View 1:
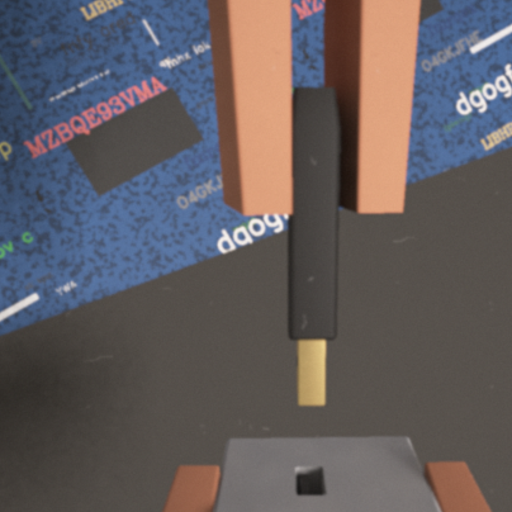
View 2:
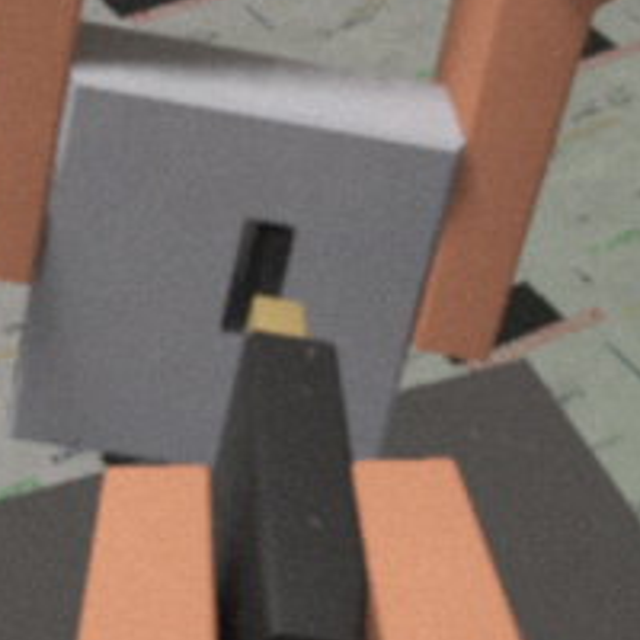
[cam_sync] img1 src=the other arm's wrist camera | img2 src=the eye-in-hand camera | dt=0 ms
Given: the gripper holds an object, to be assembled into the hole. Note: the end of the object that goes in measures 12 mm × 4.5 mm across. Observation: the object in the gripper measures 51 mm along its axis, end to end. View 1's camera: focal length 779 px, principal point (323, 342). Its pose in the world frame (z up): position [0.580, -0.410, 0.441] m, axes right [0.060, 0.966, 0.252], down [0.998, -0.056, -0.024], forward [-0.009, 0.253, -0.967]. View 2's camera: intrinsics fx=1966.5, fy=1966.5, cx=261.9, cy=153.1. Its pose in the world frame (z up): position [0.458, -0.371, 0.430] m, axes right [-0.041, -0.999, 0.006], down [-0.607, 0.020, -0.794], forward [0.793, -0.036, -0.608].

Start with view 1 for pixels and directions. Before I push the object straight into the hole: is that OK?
Yes. It's lined up and straight, so slide it straight in.

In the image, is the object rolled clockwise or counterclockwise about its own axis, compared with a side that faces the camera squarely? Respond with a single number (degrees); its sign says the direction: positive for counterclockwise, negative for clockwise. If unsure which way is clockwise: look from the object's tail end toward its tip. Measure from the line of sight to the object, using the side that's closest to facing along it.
2

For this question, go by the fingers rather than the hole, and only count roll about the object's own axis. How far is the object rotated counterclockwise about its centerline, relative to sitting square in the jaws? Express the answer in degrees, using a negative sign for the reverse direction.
-12
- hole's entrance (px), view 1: (310, 480)
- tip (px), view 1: (310, 395)
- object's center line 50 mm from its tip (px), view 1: (312, 99)
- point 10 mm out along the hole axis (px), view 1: (310, 428)
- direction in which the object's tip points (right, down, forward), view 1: [-0.01, 0.97, 0.24]
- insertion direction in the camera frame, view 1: [-0.01, 0.97, 0.24]
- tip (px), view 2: (265, 356)
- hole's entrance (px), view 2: (257, 279)
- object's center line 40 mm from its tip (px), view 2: (285, 623)
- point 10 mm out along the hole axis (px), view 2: (262, 327)
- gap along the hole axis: 16 mm
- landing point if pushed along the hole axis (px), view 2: (258, 277)
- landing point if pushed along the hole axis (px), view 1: (310, 481)
